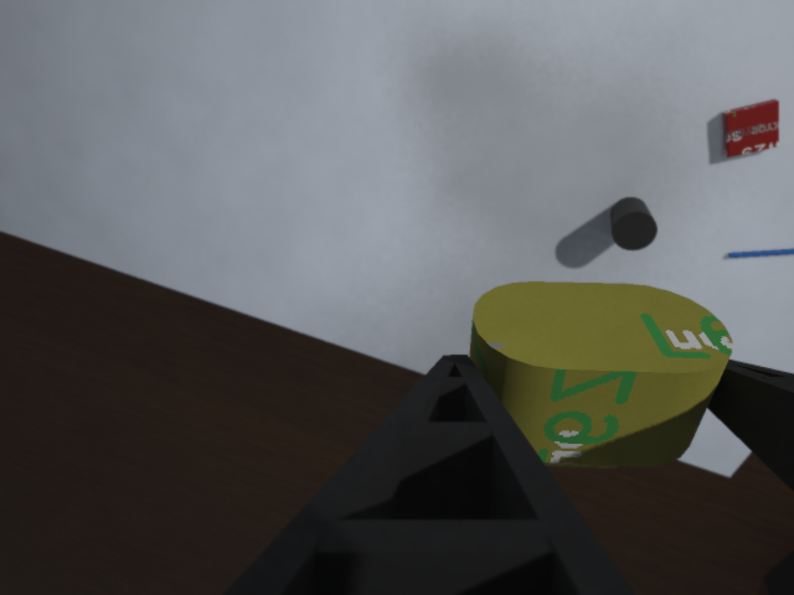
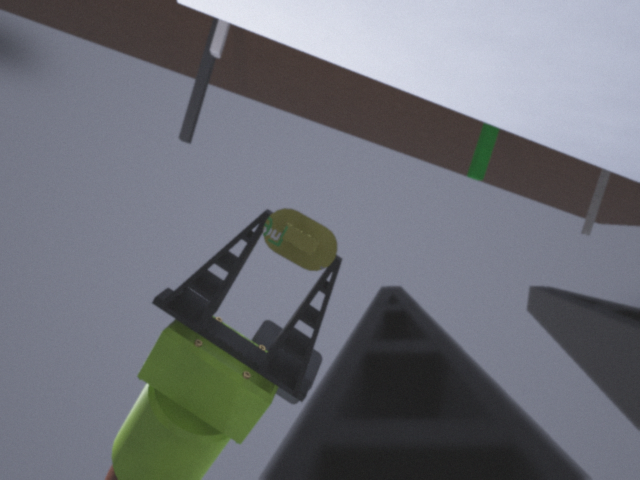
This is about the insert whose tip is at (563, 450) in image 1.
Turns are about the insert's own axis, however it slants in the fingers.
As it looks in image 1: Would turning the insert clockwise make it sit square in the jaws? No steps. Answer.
No
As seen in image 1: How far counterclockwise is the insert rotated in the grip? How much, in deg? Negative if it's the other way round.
-4
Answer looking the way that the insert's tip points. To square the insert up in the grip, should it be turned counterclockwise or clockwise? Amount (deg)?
Counterclockwise, 4 degrees
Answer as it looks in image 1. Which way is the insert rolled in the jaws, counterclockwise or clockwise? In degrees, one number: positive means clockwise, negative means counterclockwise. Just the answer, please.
4
